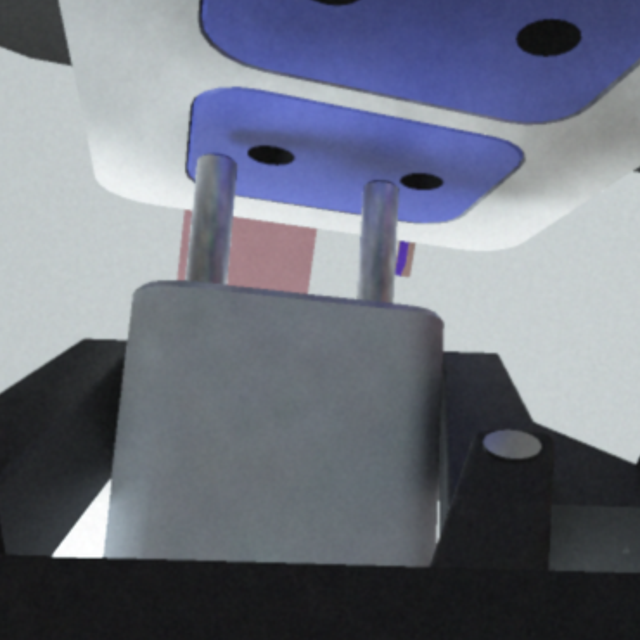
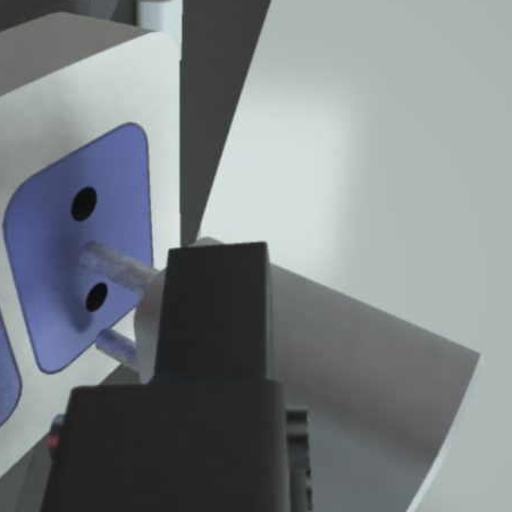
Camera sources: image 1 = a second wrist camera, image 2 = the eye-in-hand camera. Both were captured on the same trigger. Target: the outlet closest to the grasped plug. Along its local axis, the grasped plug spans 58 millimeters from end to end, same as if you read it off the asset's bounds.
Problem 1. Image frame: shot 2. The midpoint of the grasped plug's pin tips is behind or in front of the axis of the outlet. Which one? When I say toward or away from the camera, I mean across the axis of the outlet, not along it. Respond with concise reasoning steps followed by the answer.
Shot 2: tip at [94, 297], outlet at [90, 253]
Shot 1: tip at [302, 172], outlet at [348, 169]
Let g be the gap along the axis, d the offset away from shot 2's camera, and s the offset downward in shot 2
s ≈ 5.9 mm
In shot 2 it looks 3.8 mm out along the axis: 0.81 g + 0.59 d - 0.02 s = 3.8
In shot 1 it looks -5.3 mm across the axis (right is positive): -0.9 d - 0.44 s = -5.3
Solving: g = 2.6 mm, d = 3.0 mm
Answer: behind

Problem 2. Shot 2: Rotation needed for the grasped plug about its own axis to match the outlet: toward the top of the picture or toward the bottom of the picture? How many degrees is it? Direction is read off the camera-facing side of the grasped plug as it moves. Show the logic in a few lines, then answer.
Across its tip, its midline runs from [86, 305] to [103, 290]
Matched to the outlet, that would run from [86, 304] to [103, 290]
So it's rolled about 1° toward the bottom of the picture
Answer: up, 1 degree

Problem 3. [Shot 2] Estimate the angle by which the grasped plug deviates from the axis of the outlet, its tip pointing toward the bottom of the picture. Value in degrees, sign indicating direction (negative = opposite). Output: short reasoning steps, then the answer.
Tip at [94, 297]
50 mm back along its center line: [382, 443]
If it were straight, that would be at [379, 448]
The difference has a component of 5.8 px toward the top of the picture
At about 7.5 px/mm, that's 5.8 / 7.5 = 0.8 mm
Its tail end leans asin(0.8 / 50) = 1° that way, so its tip points toward the bottom of the picture
Answer: +1

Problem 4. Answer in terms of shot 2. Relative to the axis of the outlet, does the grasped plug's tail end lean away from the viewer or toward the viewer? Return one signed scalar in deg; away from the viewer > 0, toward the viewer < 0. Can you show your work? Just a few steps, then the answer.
If it were straight, the grasped plug would be seen about 56° from end-on
It's seen about 57° from end-on
Its tail end leans 57 - 56 = 1° away from the viewer, so its tip points toward the viewer
Answer: +1

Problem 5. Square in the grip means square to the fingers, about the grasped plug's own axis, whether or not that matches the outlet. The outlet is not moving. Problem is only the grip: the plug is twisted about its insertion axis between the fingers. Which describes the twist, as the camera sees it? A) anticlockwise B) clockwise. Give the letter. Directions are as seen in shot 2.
B

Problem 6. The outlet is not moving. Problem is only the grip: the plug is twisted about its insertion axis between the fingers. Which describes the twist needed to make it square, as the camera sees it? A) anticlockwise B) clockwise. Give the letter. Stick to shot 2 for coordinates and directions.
A

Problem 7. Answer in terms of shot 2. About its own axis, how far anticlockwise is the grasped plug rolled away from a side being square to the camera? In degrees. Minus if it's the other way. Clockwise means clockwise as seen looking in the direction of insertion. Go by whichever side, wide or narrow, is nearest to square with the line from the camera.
-36
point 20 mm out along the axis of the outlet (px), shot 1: [339, 327]
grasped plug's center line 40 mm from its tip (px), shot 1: [276, 525]
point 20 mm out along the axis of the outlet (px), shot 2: [191, 304]
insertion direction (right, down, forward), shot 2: [-0.84, -0.39, 0.38]
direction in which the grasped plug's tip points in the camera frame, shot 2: [-0.85, -0.38, 0.37]
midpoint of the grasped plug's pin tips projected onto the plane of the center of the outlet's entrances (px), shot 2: [83, 291]
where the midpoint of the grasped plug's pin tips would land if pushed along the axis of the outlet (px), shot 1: [304, 151]

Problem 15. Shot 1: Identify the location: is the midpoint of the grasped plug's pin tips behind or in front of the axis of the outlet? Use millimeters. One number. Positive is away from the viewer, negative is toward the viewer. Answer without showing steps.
-3.8

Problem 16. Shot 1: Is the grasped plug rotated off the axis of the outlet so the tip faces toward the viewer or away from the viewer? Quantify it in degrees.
toward, 1 degree
